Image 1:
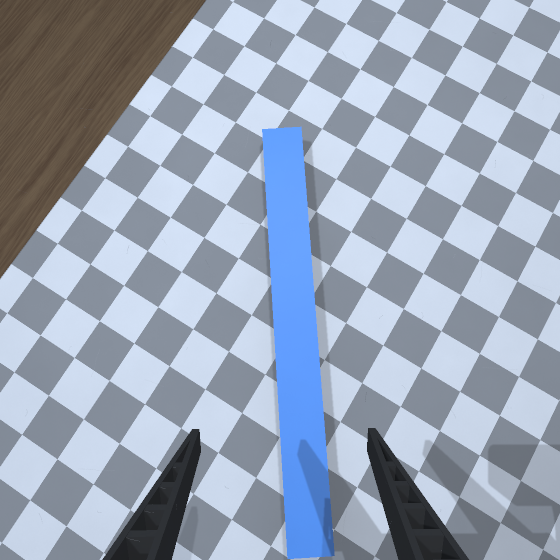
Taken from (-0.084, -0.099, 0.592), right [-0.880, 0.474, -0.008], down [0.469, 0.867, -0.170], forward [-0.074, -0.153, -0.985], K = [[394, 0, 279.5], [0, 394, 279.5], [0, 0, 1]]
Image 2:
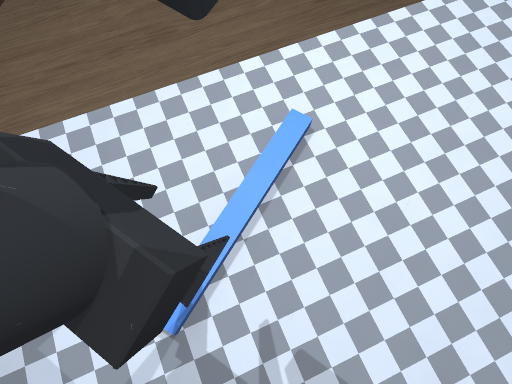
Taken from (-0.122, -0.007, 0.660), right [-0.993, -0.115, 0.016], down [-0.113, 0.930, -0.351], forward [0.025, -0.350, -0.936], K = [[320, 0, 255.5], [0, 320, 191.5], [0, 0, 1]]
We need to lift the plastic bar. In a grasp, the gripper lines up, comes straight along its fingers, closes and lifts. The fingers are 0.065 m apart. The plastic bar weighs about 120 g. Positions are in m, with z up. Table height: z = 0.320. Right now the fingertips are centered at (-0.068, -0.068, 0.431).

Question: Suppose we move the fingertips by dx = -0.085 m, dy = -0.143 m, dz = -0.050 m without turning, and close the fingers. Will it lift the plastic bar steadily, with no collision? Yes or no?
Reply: No

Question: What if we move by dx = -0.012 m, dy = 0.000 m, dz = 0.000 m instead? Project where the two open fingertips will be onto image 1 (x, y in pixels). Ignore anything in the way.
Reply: (227, 424) and (393, 424)

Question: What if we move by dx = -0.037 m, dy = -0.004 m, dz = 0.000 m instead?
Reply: (278, 385) and (442, 384)

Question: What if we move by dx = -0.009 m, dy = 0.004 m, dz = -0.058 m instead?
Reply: (241, 413) and (362, 412)

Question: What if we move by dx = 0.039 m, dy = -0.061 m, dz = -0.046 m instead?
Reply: (98, 348) and (223, 347)

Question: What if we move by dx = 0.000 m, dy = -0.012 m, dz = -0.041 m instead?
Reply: (206, 398) and (337, 397)

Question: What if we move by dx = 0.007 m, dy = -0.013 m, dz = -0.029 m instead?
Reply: (186, 407) and (325, 406)

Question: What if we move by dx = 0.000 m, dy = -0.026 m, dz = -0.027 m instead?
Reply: (187, 375) and (326, 374)

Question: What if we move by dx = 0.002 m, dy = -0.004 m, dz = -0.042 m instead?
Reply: (211, 414) and (342, 413)
